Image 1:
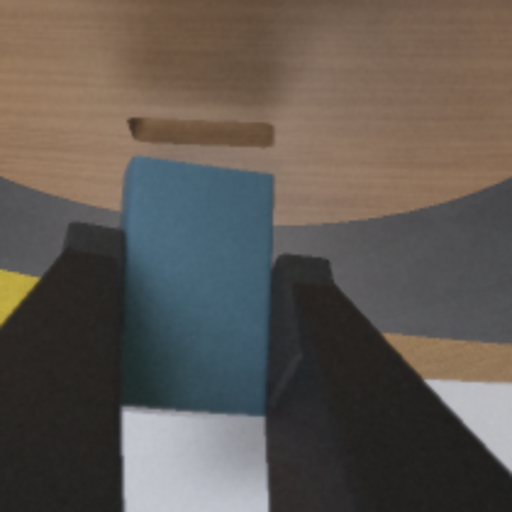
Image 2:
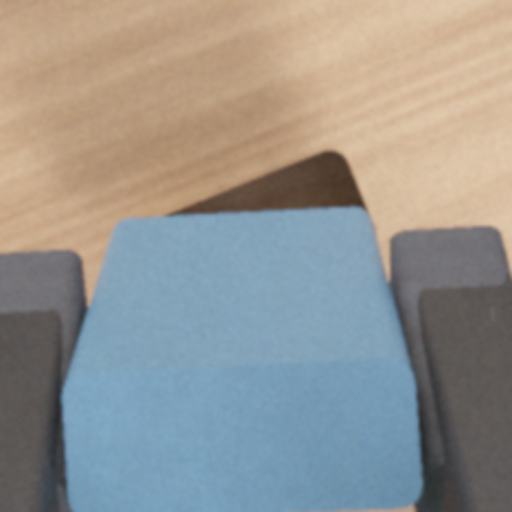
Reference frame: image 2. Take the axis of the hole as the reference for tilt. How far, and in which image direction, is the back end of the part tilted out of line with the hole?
2° to the left

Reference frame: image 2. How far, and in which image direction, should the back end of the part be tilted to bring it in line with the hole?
2° to the right

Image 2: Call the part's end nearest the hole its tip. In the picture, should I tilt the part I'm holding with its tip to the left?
Yes

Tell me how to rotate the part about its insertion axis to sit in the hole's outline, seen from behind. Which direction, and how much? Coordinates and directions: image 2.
Counterclockwise, 19 degrees

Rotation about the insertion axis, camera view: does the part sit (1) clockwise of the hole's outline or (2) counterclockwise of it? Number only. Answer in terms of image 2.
1

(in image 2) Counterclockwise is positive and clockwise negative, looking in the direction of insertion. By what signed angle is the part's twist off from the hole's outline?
-19°
